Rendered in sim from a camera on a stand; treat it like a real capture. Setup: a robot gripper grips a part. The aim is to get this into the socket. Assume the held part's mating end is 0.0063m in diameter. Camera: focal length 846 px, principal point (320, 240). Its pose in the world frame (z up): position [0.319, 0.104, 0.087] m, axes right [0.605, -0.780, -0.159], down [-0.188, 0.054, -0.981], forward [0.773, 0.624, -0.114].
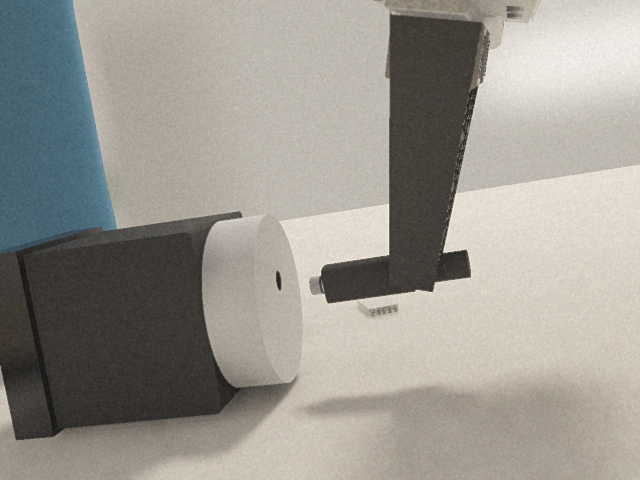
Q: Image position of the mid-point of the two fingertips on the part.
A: (414, 280)
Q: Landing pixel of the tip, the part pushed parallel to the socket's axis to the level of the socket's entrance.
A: (278, 290)
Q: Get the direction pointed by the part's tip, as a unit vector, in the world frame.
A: [-0.42, 0.91, -0.03]
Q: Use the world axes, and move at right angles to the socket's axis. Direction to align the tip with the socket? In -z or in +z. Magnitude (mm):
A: +z, 3.0 mm
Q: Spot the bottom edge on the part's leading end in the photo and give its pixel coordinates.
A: (313, 295)
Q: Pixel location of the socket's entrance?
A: (278, 280)
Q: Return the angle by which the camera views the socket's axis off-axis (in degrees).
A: 75 degrees
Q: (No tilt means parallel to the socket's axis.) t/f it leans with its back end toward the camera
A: true
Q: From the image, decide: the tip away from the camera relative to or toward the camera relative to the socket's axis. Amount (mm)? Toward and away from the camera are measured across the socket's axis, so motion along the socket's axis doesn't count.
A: Toward, 1.6 mm
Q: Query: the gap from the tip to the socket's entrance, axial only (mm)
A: 11.7 mm
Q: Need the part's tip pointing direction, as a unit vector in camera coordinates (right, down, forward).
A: [-0.96, 0.15, 0.25]
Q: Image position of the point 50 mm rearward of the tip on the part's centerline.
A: (459, 264)
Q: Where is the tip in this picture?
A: (311, 286)
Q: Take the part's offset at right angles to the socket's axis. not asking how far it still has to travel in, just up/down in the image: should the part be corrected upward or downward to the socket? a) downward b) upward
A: b
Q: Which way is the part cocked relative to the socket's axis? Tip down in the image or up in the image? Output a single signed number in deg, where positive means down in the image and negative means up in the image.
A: 1
